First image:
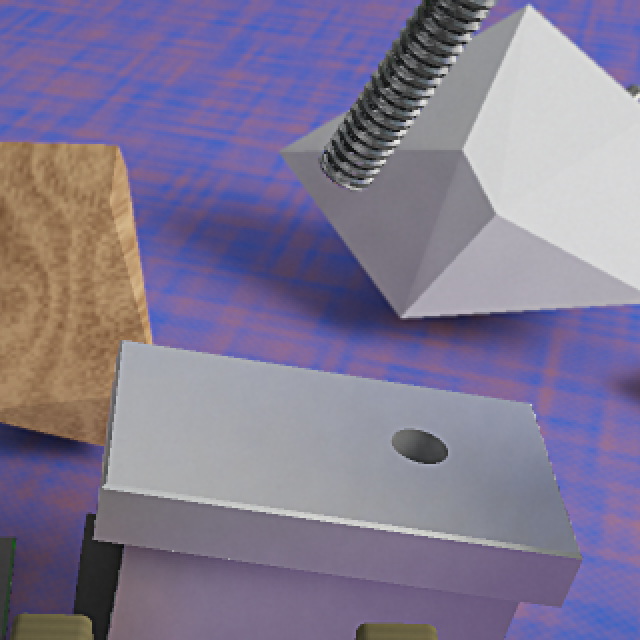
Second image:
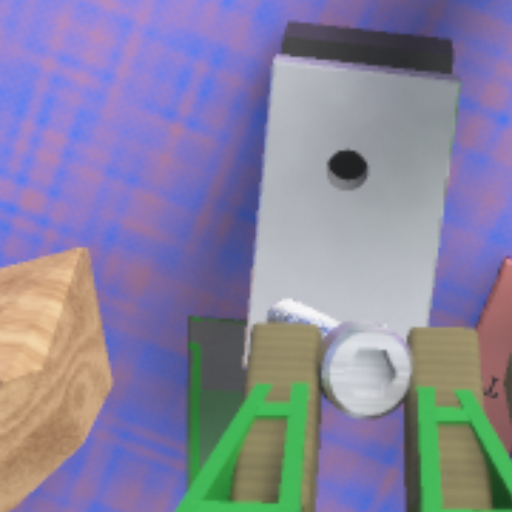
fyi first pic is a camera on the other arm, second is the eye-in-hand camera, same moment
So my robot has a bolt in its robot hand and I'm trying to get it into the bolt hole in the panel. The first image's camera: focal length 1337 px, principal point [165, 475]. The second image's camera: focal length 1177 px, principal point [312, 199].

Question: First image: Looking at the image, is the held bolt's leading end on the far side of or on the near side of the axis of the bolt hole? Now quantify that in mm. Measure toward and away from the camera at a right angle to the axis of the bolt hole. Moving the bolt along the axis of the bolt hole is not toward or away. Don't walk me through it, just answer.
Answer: far side, 2 mm
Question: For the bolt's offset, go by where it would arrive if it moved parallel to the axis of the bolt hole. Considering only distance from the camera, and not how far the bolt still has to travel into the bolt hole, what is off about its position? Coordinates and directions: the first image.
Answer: It is too far from the camera
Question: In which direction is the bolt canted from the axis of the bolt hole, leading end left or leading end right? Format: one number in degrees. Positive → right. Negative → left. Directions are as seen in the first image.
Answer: -18
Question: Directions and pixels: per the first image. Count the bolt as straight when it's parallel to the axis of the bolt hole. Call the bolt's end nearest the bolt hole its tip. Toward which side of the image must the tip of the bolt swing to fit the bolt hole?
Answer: Right
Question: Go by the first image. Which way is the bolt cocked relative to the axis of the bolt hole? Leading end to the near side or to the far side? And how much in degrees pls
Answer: far side, 10°
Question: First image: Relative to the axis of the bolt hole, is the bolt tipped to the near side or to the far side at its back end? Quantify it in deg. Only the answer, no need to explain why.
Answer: near side, 10°
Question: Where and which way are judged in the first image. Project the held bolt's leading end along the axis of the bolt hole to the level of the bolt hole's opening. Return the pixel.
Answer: [285, 397]
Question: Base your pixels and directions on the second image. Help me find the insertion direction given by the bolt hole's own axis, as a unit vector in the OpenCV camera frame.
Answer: [0.05, -0.25, 0.97]
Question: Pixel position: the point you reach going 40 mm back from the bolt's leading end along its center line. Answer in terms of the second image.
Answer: [363, 368]
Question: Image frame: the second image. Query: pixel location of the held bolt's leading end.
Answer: [287, 321]
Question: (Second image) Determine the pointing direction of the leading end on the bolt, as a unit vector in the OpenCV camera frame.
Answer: [-0.21, -0.02, 0.98]
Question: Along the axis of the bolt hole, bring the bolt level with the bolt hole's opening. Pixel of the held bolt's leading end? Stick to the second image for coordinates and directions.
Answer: [299, 258]
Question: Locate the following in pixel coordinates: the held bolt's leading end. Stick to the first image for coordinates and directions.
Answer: [343, 171]
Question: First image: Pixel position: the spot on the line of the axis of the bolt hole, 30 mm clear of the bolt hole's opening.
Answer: [504, 195]
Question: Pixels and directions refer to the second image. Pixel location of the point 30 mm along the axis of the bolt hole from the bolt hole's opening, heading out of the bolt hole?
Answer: [342, 224]
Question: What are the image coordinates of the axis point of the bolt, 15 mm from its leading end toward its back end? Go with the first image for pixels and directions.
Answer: [423, 52]
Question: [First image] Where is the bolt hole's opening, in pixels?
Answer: [419, 446]
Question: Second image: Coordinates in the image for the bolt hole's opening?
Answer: [347, 170]
